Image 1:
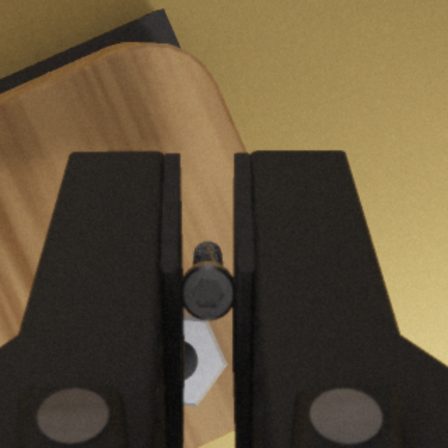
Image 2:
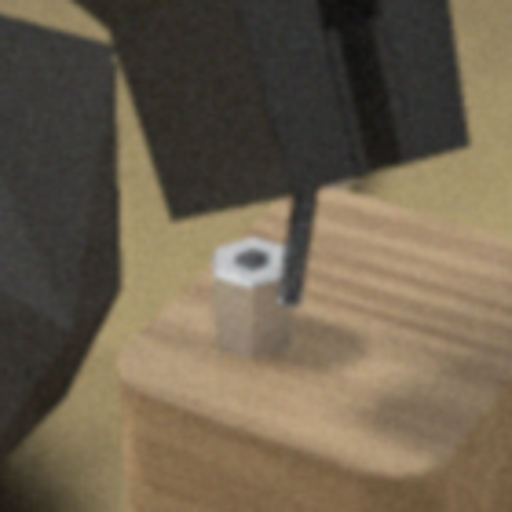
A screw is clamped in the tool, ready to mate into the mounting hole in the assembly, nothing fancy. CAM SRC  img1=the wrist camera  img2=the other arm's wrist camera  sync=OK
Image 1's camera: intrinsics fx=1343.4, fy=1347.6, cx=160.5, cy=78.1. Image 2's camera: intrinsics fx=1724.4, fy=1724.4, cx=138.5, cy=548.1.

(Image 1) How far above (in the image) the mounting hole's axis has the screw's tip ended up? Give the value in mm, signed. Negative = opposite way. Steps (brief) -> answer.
Tip at [207, 254], mounting hole at [176, 360]
Gap along the axis ≈ 1.3 mm
Pushed straight in, it lands at [206, 252]
Its miss has a component of 107.5 px up in the image
Scale that way ≈ 9.78 px/mm
Offset = 107.5 / 9.78 = 11.0 mm
Answer: +11.0
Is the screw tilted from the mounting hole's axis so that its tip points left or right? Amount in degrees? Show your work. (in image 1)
Tip at [207, 254]
20 mm back along its center line: [208, 284]
If it were straight, that would be at [235, 291]
The difference has a component of 26.9 px left
At about 11.52 px/mm, that's 26.9 / 11.52 = 2.3 mm
Its rear end leans asin(2.3 / 20) = 7° that way, so its tip points right
Answer: 7 deg right
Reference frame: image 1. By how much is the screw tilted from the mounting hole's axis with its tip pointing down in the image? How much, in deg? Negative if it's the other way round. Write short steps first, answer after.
Tip at [207, 254]
20 mm back along its center line: [208, 284]
If it were straight, that would be at [235, 291]
The difference has a component of 7.8 px up in the image
At about 11.58 px/mm, that's 7.8 / 11.58 = 0.7 mm
Its rear end leans asin(0.7 / 20) = 2° that way, so its tip points down in the image
Answer: +2
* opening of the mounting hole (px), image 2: [253, 259]
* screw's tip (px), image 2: [288, 302]
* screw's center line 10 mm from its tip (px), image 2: [300, 224]
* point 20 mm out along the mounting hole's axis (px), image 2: [253, 106]
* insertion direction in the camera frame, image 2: [0.04, 0.73, 0.68]
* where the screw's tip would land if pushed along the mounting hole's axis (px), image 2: [288, 311]
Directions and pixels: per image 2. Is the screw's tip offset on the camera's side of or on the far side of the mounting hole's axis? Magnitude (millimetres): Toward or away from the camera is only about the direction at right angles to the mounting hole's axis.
10.6 mm to the camera's side
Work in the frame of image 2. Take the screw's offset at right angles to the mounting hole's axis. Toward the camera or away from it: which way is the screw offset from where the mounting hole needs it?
Toward
